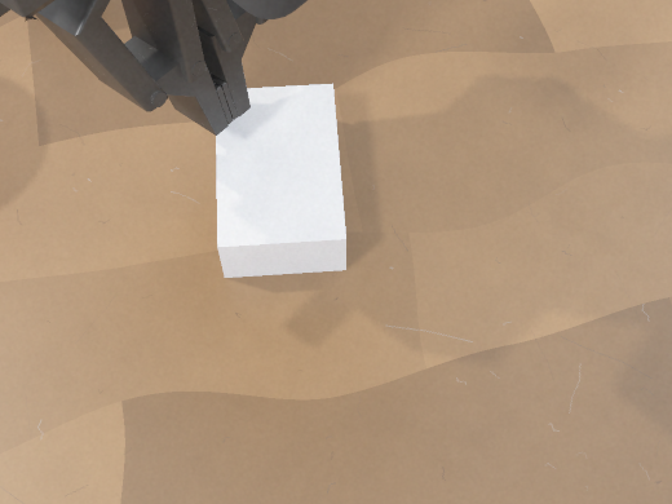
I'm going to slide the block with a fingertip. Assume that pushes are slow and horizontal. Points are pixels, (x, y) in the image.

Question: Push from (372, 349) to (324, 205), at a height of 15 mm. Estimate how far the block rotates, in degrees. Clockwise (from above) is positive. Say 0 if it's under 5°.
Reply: -19
